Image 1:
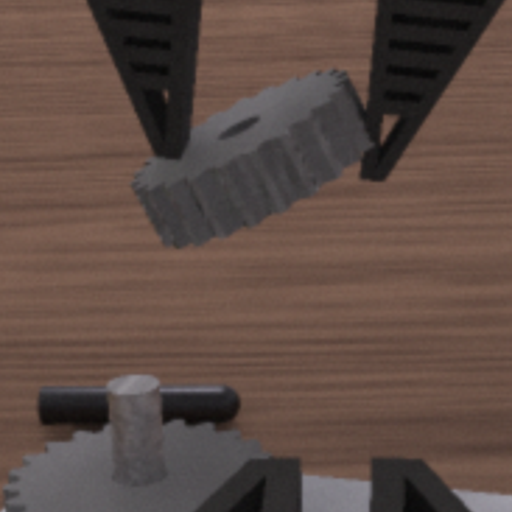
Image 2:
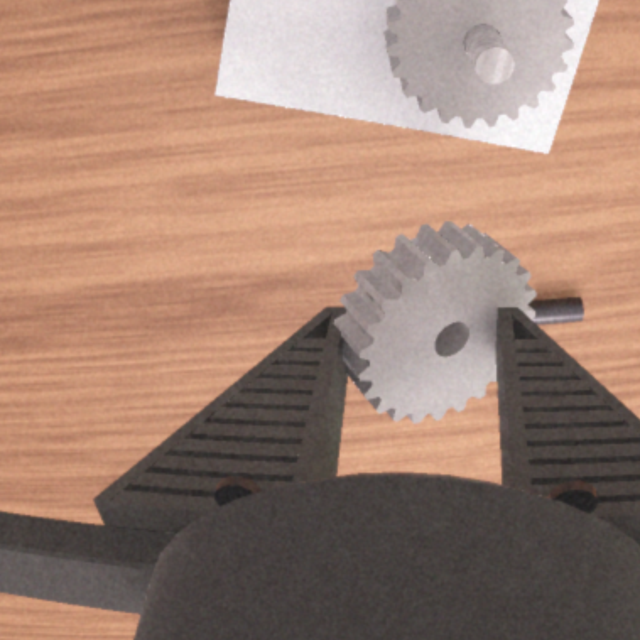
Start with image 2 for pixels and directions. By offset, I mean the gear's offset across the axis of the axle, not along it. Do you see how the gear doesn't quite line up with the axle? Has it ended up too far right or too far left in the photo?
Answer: It's ended up too far left.
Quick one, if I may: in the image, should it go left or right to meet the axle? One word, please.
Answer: right
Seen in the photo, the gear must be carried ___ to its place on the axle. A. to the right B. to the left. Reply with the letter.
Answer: A
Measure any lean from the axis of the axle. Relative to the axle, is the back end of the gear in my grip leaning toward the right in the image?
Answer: Yes
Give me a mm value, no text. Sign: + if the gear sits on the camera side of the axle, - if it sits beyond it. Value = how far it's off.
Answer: -33
